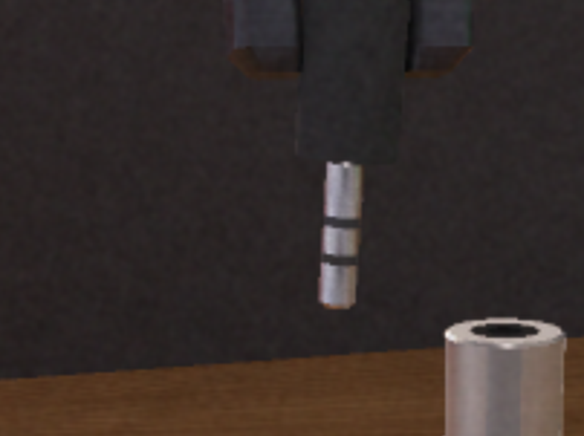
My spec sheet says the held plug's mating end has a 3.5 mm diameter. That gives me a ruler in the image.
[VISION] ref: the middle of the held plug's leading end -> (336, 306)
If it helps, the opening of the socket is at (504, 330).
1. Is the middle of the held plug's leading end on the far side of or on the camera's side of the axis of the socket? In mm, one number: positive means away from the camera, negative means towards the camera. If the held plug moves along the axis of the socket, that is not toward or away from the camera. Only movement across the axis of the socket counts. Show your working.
Leading end at (336, 306), socket at (504, 330)
Gap along the axis ≈ 5.3 mm
Pushed straight in, it lands at (337, 360)
Its miss has a component of 29.1 px towards the camera
Scale that way ≈ 2.17 px/mm
Offset = 29.1 / 2.17 = 13.4 mm
=> -13.4
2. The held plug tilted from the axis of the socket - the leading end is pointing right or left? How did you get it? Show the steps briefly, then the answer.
Leading end at (336, 306)
20 mm back along its center line: (350, 90)
If it were straight, that would be at (331, 89)
The difference has a component of 19.2 px right
At about 10.94 px/mm, that's 19.2 / 10.94 = 1.8 mm
Its back end leans asin(1.8 / 20) = 5° that way, so its leading end points left
=> left
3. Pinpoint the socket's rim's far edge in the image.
(503, 327)
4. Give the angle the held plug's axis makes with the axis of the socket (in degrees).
5 deg
